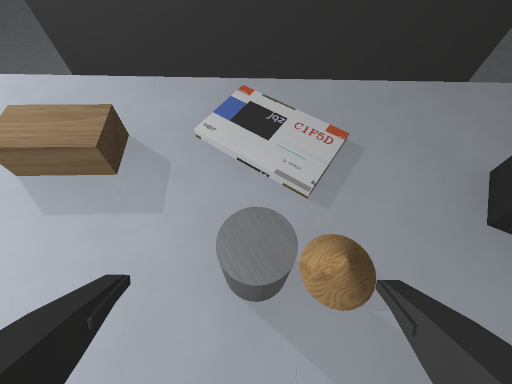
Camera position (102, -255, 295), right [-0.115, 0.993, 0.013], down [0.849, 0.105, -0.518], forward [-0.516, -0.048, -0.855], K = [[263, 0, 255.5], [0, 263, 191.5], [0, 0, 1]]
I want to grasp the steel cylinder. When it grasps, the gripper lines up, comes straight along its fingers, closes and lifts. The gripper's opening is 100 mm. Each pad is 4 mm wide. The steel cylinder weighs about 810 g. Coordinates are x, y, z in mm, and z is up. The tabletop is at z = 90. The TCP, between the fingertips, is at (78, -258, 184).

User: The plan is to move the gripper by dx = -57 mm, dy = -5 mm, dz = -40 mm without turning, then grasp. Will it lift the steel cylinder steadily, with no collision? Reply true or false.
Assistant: false

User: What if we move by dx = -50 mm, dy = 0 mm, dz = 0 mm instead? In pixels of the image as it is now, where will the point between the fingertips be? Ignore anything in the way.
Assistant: (265, 179)

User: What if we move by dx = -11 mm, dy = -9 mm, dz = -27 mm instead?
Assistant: (238, 268)

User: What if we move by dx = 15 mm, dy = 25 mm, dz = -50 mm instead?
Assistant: (295, 337)

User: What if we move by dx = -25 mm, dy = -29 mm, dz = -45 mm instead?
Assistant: (210, 250)
